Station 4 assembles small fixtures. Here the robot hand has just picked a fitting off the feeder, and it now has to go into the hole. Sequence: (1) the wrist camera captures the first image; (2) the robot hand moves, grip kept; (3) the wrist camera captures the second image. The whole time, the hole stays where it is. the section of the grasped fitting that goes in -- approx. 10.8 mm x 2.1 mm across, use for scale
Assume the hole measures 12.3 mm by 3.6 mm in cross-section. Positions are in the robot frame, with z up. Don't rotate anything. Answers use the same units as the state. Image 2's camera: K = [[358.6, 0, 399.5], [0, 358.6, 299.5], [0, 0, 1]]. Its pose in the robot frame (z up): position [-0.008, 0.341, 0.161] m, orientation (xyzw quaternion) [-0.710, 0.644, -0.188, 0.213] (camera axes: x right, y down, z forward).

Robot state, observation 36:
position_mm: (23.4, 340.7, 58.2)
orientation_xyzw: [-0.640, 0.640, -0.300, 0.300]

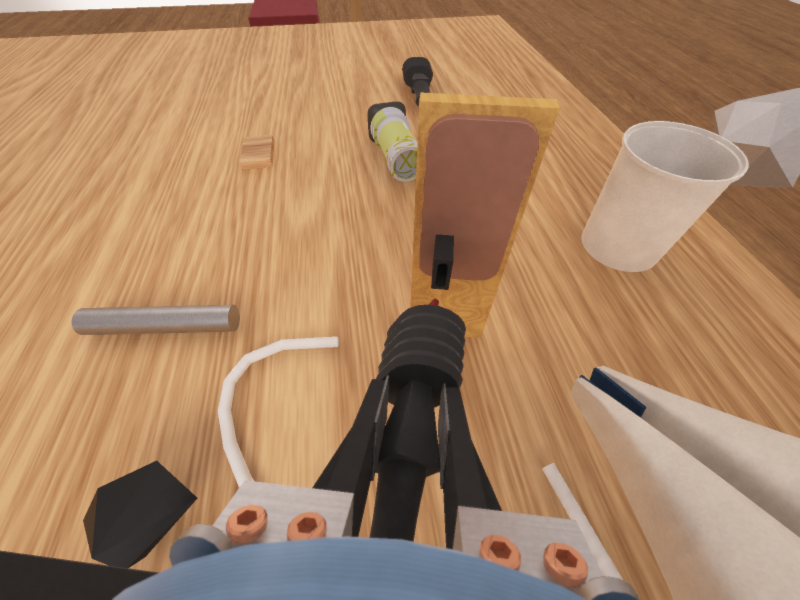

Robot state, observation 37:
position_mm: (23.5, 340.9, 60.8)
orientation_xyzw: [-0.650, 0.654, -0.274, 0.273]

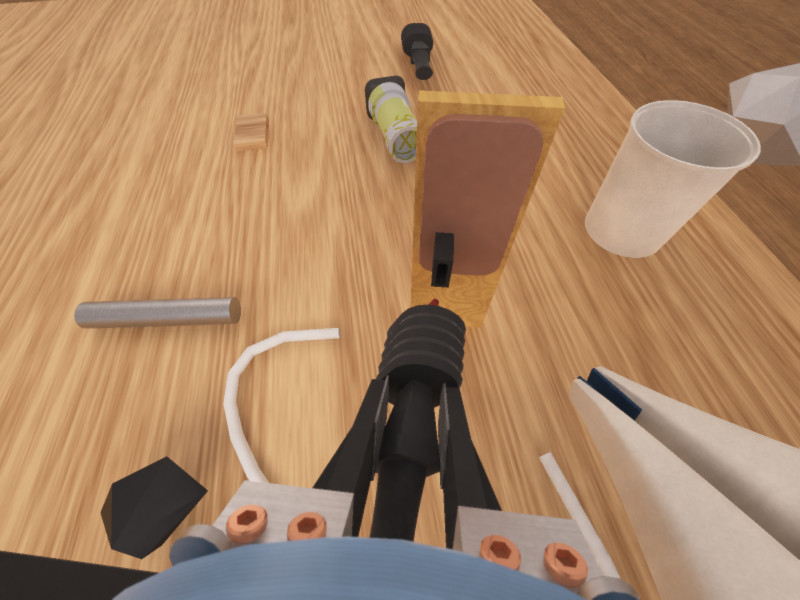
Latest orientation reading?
[-0.650, 0.654, -0.274, 0.273]

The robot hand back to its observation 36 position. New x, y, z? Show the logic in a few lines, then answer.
Now at (23.5, 340.9, 60.8)
Move by (-0.1, -0.2, -2.6)
x: 23.5 - 0.1 = 23.4
y: 340.9 - 0.2 = 340.7
z: 60.8 - 2.6 = 58.2
So: (23.4, 340.7, 58.2)
